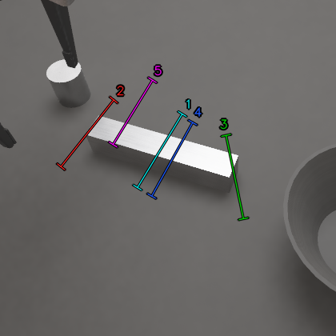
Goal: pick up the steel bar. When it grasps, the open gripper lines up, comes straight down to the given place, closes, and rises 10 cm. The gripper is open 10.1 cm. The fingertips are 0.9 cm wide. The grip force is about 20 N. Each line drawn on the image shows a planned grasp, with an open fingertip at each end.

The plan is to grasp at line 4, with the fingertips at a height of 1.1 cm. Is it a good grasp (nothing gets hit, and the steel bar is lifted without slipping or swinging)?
Yes.
